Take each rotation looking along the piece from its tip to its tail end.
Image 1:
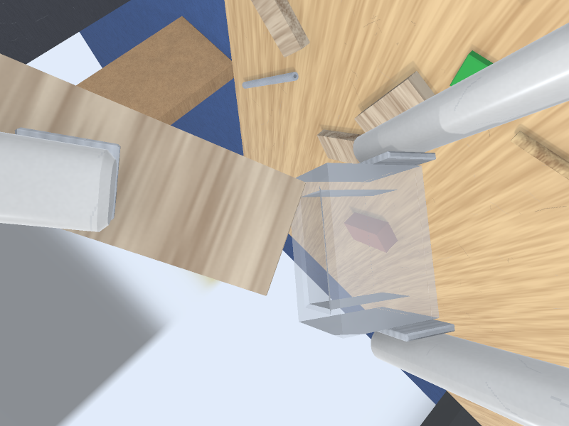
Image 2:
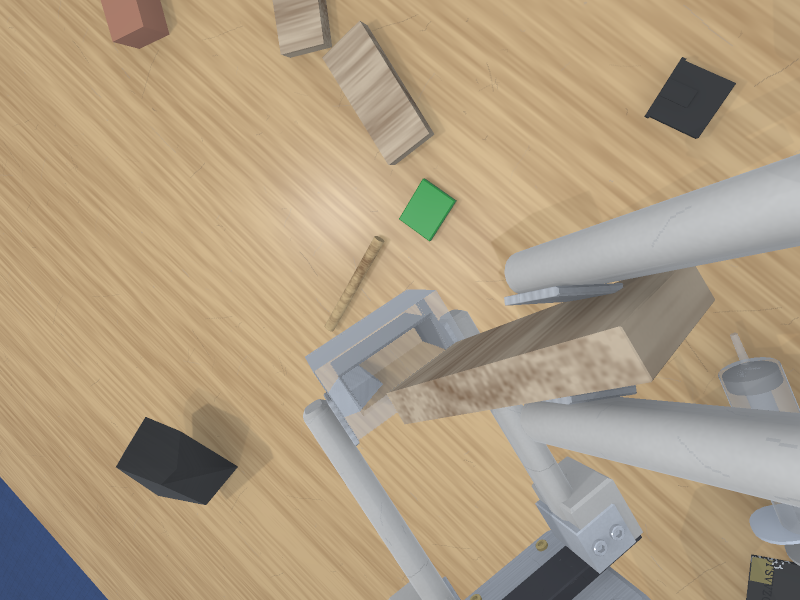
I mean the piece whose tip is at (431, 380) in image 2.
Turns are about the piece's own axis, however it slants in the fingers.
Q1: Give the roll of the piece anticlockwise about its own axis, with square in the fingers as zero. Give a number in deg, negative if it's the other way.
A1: -24
